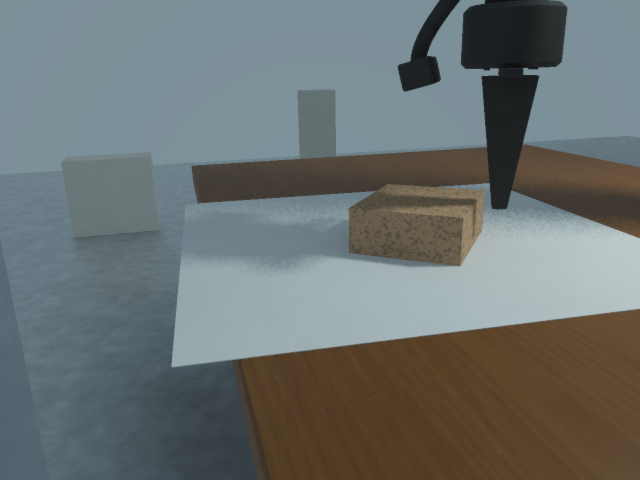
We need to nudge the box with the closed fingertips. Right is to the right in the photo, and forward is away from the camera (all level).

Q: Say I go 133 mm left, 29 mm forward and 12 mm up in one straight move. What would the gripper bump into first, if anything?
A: The box
